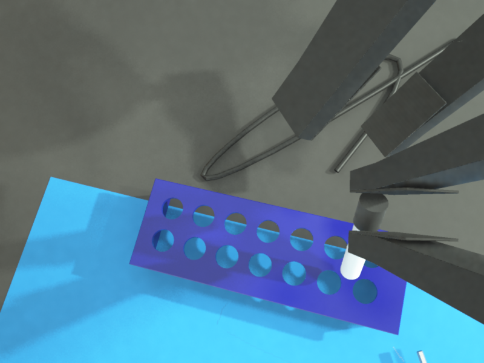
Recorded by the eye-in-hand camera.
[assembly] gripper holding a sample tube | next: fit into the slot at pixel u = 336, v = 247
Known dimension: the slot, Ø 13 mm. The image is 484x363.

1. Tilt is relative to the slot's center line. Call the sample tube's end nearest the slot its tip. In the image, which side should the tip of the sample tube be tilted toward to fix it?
Right
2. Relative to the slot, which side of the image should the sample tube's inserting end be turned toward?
Right
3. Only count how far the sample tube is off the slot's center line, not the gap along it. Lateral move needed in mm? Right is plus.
-4.9 mm
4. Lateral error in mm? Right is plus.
4.9 mm
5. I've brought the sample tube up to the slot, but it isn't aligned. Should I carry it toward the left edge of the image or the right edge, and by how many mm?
The left edge, 4.9 mm
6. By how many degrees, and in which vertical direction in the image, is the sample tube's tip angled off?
29° down
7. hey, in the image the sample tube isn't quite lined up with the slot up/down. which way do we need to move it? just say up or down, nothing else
up
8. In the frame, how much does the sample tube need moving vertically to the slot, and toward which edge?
13.7 mm, toward the top edge
